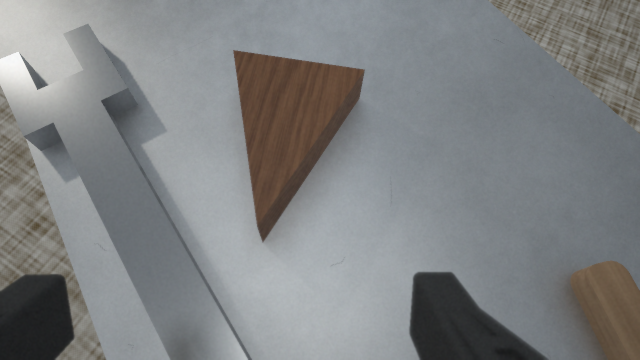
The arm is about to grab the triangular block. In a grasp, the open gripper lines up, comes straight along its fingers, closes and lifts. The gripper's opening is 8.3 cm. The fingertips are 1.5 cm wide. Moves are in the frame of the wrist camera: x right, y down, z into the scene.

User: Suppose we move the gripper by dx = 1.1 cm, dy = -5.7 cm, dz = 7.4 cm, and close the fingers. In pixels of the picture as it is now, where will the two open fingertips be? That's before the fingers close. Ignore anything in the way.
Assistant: (204, 119) and (396, 120)

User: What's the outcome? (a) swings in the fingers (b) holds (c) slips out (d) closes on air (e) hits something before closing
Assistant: c
